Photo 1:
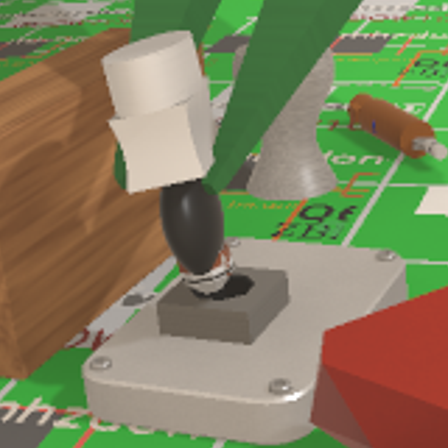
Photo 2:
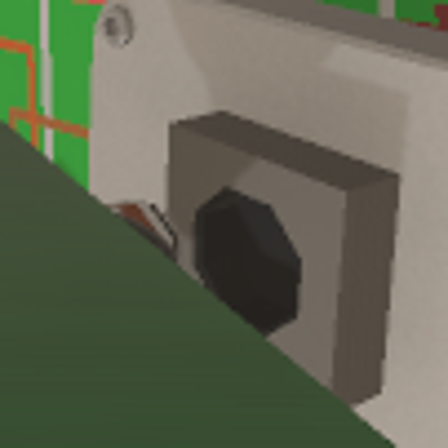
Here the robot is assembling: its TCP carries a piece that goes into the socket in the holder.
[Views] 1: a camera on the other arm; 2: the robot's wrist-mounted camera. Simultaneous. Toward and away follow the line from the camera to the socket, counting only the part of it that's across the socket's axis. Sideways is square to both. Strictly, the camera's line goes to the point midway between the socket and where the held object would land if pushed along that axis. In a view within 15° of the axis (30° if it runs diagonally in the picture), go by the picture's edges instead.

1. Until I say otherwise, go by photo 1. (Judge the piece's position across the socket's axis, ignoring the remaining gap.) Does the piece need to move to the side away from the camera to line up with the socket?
Yes
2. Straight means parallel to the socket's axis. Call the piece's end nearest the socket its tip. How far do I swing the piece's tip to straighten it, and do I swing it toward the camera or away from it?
6.2°, away from the camera
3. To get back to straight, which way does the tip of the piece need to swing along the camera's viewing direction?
Away from the camera
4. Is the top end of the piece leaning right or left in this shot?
Left.
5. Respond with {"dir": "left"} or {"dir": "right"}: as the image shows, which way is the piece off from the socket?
{"dir": "left"}
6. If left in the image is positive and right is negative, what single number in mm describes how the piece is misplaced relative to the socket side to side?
+2 mm
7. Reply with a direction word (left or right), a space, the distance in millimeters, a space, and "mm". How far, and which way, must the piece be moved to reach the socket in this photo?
right 2 mm
